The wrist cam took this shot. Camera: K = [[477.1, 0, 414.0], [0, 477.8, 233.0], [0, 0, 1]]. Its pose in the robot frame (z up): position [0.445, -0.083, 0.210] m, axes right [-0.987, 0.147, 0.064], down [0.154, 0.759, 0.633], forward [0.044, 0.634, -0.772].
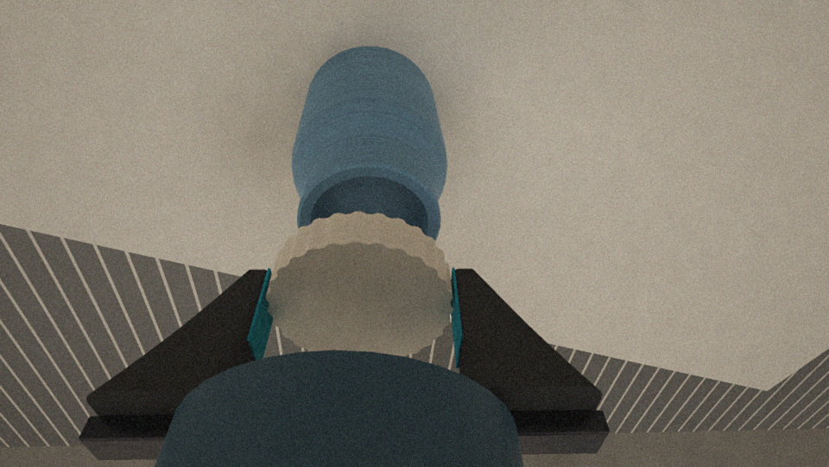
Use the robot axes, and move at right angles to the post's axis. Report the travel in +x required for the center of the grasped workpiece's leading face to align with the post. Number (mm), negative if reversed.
-3
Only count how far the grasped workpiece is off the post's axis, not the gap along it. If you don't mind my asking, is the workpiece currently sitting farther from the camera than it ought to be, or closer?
farther
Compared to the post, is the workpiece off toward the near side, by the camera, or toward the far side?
Toward the far side, 8 mm.
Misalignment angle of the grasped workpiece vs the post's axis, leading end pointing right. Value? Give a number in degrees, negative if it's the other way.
2
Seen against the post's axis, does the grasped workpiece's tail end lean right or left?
left
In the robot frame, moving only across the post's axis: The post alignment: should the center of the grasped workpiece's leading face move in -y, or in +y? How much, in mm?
7 mm -y
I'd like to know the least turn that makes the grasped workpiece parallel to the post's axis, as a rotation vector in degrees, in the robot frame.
[1, -3, 0]
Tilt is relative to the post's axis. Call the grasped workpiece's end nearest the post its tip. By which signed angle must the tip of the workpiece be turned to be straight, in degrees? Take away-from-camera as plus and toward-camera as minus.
+2°
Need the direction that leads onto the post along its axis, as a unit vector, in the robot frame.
[0.00, 0.00, -1.00]
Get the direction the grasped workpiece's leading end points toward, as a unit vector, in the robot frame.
[-0.05, -0.02, -1.00]
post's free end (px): (369, 226)
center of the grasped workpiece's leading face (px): (363, 279)
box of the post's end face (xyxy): [299, 167, 438, 275]
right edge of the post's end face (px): (437, 227)
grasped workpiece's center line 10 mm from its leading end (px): (361, 304)
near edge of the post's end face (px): (371, 167)
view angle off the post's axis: 38°
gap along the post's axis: 17 mm
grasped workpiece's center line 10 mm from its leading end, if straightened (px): (362, 303)
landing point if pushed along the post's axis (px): (364, 244)
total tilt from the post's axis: 3°
